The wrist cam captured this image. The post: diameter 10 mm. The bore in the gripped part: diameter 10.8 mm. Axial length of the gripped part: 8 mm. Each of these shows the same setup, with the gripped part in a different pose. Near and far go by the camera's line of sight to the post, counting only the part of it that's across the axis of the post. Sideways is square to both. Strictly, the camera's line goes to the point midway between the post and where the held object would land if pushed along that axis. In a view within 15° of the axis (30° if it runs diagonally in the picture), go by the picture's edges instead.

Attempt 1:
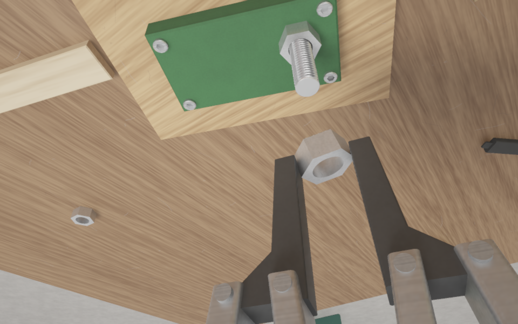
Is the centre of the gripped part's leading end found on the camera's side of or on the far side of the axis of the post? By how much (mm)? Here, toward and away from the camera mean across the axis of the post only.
0 mm
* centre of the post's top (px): (307, 87)

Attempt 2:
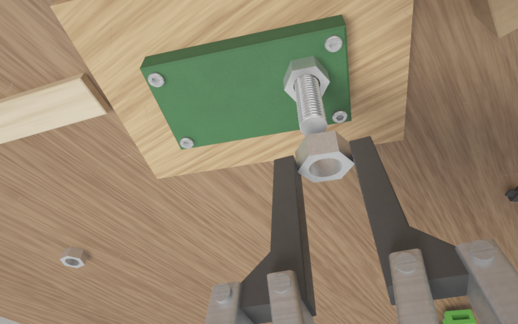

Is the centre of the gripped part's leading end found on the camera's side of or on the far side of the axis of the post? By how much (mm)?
far side, 2 mm
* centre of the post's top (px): (313, 127)

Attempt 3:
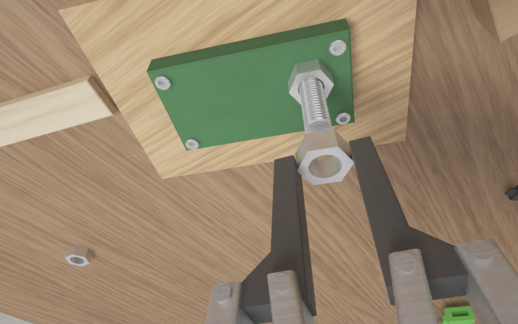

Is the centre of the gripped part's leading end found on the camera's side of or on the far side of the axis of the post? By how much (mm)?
0 mm
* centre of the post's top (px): (318, 130)

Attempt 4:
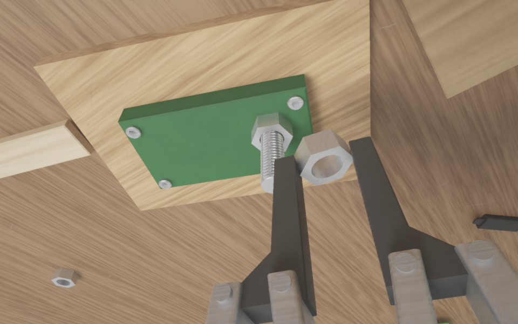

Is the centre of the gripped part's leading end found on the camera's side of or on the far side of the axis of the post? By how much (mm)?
camera's side, 19 mm
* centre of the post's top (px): (273, 185)

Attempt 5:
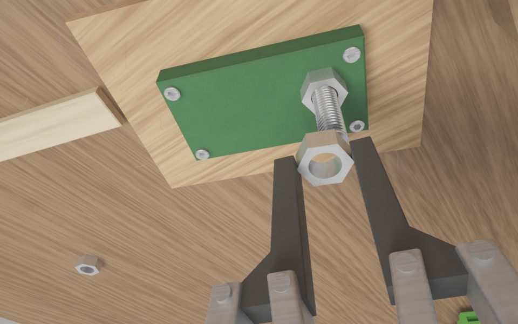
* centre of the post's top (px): (334, 141)

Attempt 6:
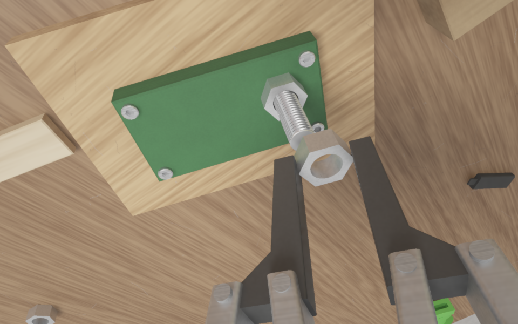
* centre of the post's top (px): (303, 141)

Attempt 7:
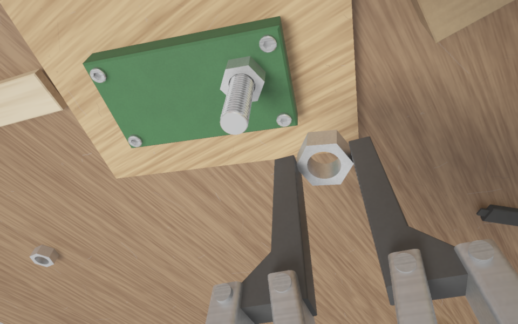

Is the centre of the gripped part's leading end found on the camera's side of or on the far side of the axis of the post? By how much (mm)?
far side, 5 mm
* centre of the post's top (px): (233, 124)

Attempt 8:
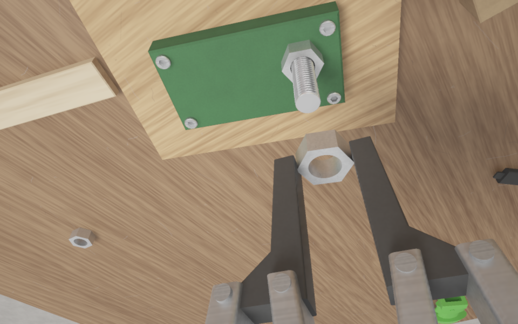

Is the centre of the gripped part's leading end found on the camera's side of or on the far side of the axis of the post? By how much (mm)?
far side, 2 mm
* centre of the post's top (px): (308, 103)
